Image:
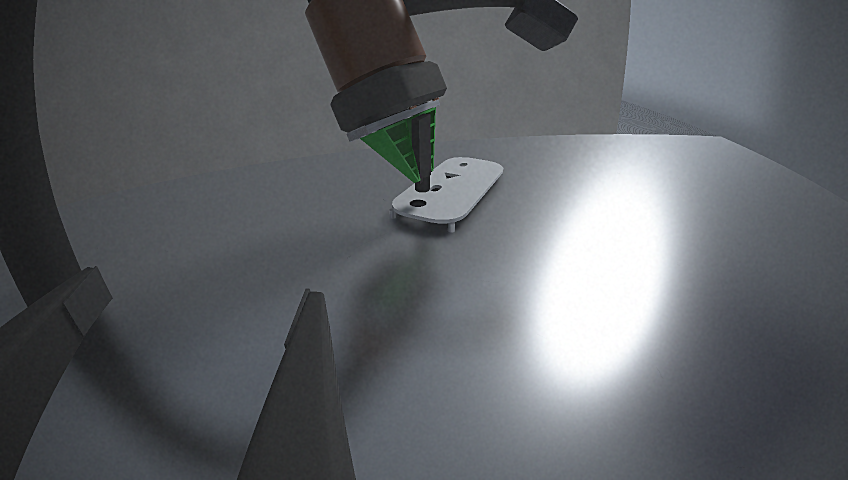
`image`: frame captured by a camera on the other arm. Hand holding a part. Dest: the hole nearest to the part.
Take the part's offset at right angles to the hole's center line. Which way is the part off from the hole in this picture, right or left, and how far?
Right, 3 mm
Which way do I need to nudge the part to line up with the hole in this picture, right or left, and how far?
Left, 3 mm
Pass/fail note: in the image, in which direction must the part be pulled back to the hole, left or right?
Left
